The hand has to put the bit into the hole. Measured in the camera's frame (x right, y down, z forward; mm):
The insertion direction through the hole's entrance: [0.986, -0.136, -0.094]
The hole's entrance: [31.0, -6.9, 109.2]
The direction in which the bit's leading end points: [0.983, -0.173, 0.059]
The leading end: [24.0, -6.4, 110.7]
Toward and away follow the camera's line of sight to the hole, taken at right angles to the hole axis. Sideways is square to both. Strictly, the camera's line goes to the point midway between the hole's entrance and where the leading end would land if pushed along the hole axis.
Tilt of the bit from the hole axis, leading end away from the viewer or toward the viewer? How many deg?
away, 9 degrees

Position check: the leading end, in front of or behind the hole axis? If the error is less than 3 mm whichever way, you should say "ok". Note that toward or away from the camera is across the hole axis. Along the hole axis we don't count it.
ok

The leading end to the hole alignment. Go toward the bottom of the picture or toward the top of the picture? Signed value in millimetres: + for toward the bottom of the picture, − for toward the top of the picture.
+0.5

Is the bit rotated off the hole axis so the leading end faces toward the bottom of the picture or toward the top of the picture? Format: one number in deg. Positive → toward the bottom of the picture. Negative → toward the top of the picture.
-2
